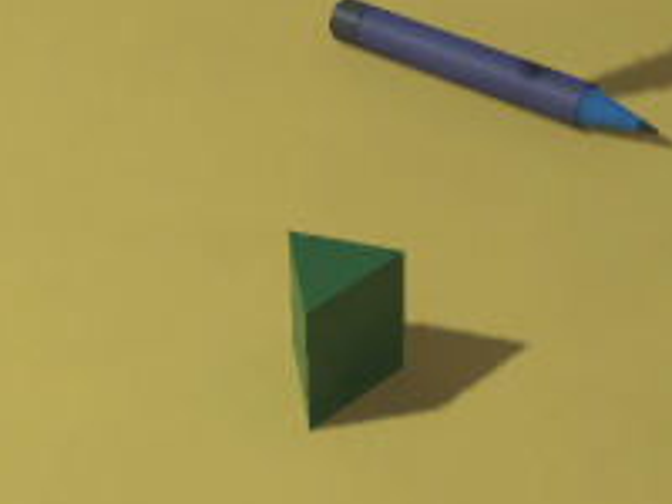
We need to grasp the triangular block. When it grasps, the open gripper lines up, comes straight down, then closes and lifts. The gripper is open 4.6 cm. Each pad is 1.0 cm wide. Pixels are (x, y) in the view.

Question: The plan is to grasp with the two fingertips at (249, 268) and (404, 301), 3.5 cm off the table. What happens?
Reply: It's held firmly, and lifts cleanly.
